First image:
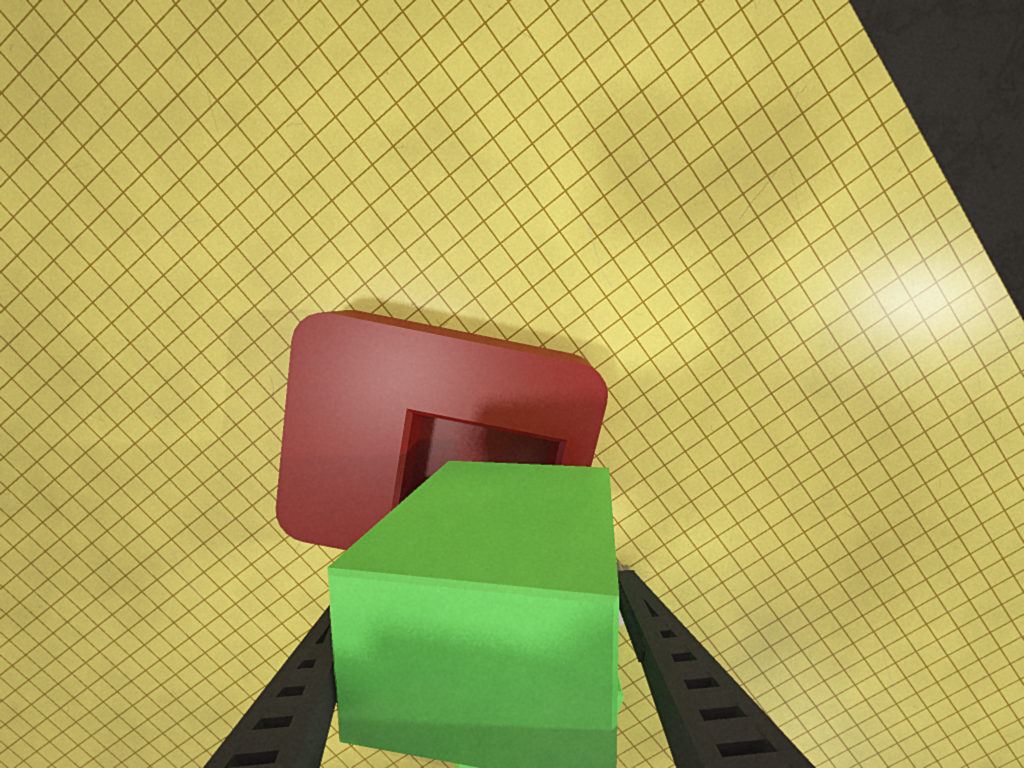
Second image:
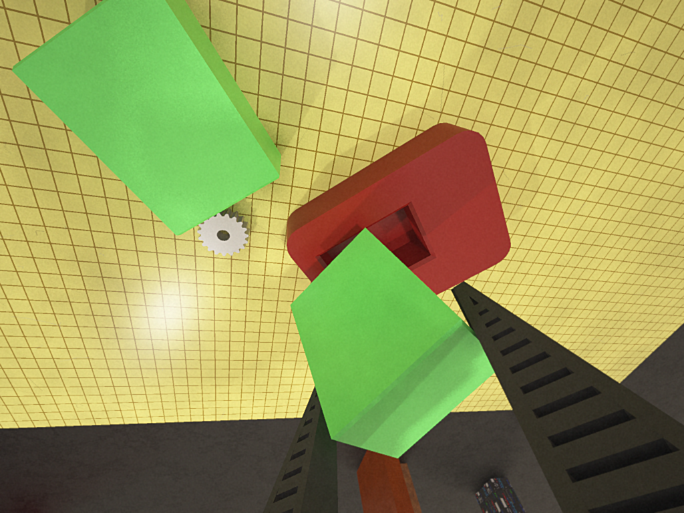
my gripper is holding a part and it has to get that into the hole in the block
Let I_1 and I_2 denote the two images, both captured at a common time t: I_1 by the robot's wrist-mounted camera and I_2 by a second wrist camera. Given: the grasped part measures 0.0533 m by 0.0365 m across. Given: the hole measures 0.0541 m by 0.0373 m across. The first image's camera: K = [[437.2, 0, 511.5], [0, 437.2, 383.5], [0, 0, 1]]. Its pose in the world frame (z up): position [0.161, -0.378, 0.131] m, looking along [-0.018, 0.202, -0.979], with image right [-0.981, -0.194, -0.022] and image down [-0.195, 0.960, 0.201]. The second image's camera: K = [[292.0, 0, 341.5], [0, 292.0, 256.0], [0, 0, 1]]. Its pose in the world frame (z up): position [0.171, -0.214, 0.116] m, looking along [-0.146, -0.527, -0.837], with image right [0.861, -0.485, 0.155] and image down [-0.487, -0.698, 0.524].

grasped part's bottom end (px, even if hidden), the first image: [527, 516]
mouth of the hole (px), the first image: [476, 477]
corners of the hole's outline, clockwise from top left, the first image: [411, 414], [560, 444], [538, 536], [396, 509]
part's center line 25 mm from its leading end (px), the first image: [513, 553]
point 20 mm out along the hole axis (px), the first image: [470, 503]
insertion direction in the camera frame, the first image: [0.02, -0.20, 0.98]
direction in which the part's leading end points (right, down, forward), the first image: [0.19, -0.12, 0.97]
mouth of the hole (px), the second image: [378, 257]
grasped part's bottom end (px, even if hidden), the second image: [349, 284]
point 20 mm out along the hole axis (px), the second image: [388, 278]
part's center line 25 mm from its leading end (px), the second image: [368, 313]
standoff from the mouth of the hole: 14.0 mm
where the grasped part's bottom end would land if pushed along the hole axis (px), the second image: [345, 269]
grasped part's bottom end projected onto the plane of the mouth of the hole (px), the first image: [526, 497]
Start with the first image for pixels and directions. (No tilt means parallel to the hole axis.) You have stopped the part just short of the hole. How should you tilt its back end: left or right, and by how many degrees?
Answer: Right, 10°
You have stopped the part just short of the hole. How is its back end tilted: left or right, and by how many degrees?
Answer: Left, 10°
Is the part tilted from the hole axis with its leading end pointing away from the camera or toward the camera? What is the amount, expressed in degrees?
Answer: away, 3°
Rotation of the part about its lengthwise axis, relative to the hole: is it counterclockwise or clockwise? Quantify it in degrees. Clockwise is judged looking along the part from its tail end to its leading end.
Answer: counterclockwise, 13°
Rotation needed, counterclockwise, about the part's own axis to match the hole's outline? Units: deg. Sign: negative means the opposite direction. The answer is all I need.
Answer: -13
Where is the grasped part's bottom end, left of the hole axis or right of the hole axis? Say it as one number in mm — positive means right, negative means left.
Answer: +19.0
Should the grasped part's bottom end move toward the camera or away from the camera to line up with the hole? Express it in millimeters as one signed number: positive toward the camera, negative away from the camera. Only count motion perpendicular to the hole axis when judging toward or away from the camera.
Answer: +5.6
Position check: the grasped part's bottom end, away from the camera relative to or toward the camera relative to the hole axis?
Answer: away
